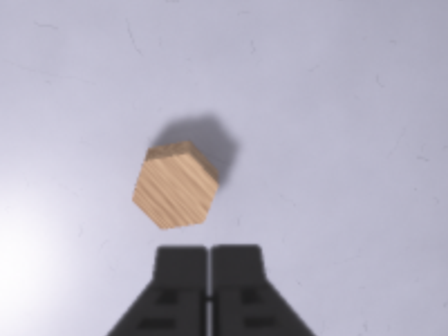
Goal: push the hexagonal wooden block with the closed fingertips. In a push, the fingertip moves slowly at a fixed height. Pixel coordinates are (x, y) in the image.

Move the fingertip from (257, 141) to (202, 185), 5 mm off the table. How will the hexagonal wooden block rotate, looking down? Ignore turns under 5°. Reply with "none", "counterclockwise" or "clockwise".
clockwise
